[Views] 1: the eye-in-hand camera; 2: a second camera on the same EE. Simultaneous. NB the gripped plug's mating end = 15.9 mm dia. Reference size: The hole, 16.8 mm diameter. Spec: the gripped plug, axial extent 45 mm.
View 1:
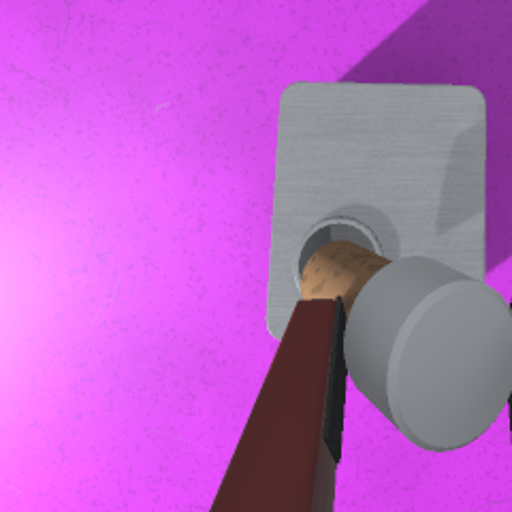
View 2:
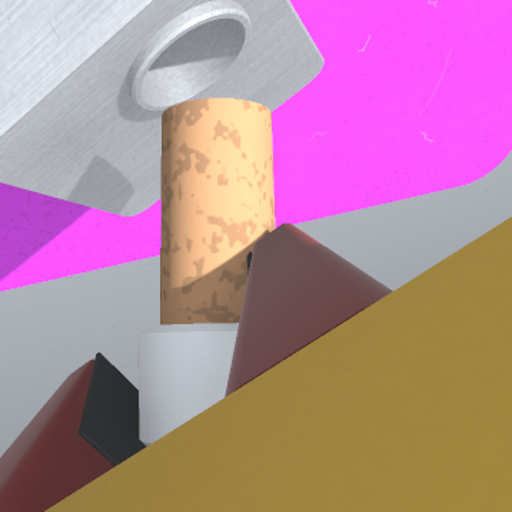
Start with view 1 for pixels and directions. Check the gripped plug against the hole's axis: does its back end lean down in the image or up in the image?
Down

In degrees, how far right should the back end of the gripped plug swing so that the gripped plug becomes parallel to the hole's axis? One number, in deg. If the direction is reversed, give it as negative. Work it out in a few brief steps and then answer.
Tip at [336, 279]
30 mm back along its center line: [410, 330]
If it were straight, that would be at [307, 327]
The difference has a component of 99.5 px right
At about 6.42 px/mm, that's 99.5 / 6.42 = 15.5 mm
Its back end leans asin(15.5 / 30) = 31° that way, so its tip points left
Answer: -31
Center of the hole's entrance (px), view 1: [338, 264]
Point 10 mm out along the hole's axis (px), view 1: [330, 276]
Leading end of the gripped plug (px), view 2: [216, 116]
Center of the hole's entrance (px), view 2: [193, 65]
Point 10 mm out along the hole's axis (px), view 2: [231, 124]
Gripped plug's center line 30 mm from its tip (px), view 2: [219, 338]
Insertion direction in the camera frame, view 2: [-0.51, -0.85, 0.10]
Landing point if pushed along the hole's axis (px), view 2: [185, 67]
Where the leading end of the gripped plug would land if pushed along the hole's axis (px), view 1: [342, 269]
